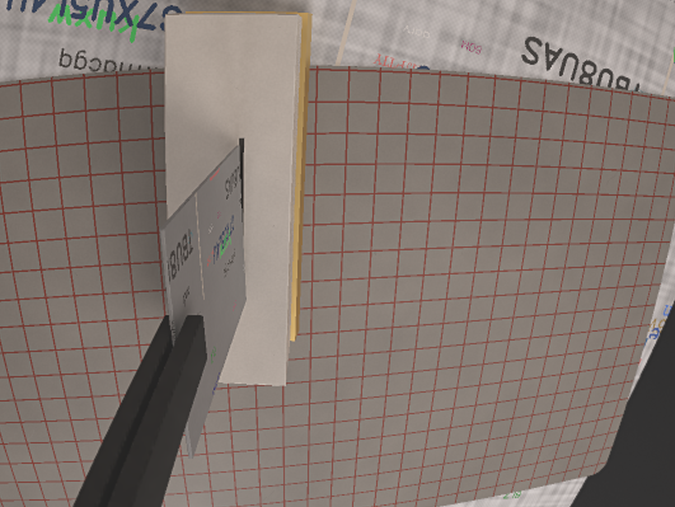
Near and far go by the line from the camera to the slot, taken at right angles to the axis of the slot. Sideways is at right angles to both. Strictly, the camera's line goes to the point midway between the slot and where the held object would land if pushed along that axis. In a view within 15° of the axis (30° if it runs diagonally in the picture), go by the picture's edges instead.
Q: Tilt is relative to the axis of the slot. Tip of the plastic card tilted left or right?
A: Right
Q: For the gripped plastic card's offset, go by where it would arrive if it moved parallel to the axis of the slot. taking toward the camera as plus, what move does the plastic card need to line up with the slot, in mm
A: +1.6 mm
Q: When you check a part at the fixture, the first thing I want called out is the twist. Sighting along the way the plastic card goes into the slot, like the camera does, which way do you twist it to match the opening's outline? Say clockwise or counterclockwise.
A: clockwise
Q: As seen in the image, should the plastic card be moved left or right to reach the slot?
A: Left
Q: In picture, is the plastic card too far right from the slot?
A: Yes
